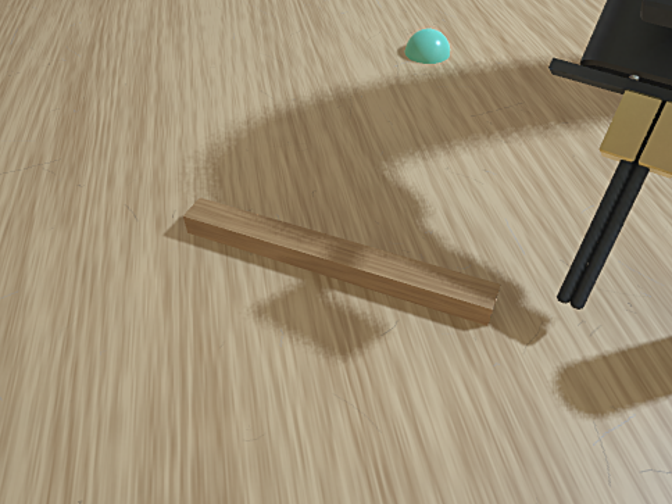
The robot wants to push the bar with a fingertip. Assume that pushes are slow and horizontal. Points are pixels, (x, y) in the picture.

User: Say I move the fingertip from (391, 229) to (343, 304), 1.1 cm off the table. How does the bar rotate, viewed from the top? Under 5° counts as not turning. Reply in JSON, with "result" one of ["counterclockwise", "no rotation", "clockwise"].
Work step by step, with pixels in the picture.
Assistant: In the picture, it goes mostly down.
The center of mass is at (332, 256).
The push's line passes right of the center of mass.
Pushing down, right of the center of mass, turns it clockwise.
Answer: {"result": "clockwise"}
